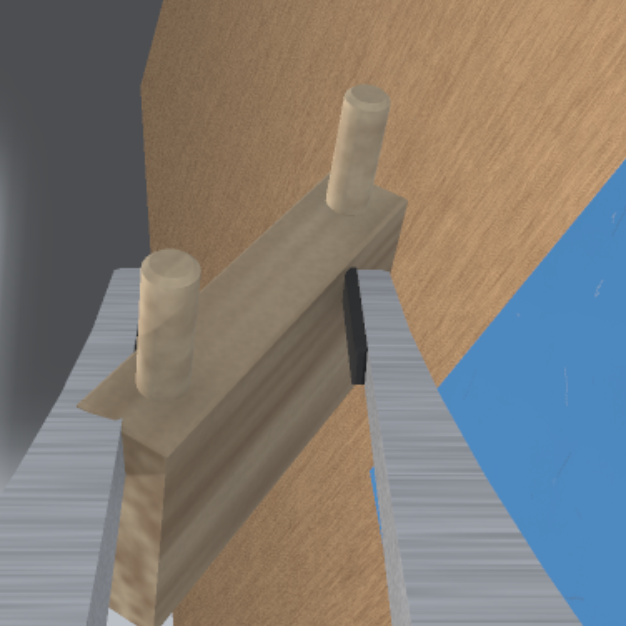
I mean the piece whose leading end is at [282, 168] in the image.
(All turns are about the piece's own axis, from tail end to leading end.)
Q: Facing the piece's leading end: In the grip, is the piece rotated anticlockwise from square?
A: no
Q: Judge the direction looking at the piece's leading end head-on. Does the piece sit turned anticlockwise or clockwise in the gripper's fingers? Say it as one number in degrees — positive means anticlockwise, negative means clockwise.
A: -32
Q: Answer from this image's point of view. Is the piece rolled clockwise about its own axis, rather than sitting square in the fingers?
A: yes
